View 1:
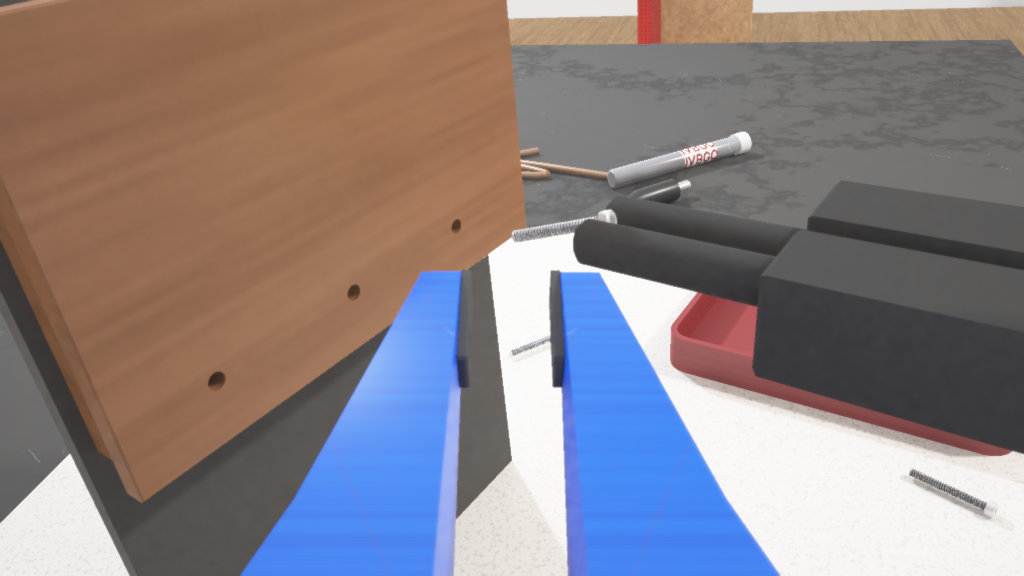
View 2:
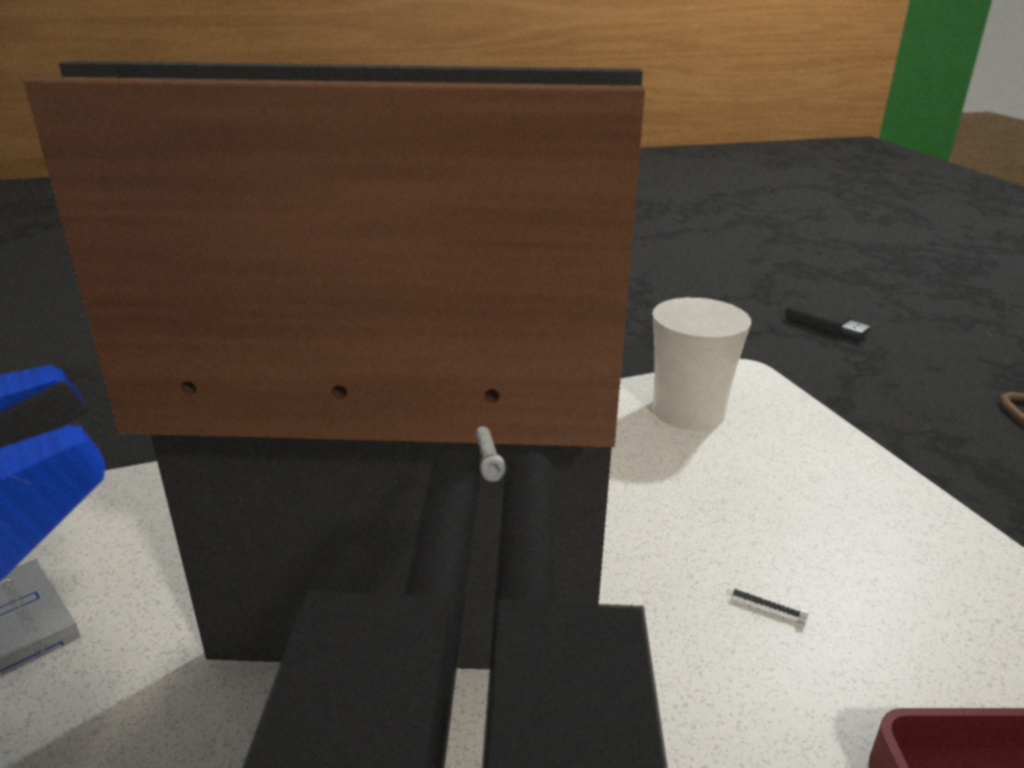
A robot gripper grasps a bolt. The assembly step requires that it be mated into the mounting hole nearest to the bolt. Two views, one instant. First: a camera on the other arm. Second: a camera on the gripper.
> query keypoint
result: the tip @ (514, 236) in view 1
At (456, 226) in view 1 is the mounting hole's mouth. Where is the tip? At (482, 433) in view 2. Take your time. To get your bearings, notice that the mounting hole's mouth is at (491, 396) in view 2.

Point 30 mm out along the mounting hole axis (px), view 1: (559, 250)
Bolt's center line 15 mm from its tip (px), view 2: (488, 453)
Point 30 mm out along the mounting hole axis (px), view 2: (482, 470)
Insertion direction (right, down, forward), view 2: [0.04, -0.48, 0.88]
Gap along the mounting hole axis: 18.4 mm
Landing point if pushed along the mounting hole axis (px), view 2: (488, 390)
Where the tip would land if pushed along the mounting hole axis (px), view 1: (453, 222)

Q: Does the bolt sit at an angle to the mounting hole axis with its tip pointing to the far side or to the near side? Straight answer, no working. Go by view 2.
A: Far side

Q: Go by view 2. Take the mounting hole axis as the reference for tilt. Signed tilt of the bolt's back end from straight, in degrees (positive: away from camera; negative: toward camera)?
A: -18°

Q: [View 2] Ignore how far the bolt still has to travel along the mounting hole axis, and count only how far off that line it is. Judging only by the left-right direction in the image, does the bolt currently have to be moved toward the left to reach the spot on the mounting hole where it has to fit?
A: No

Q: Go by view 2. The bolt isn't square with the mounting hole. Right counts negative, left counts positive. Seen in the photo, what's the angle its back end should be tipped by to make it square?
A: 6°

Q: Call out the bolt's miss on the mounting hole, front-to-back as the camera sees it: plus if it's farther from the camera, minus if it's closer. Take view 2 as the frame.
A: -1.3 mm

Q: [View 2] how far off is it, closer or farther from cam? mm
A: closer, 1.3 mm
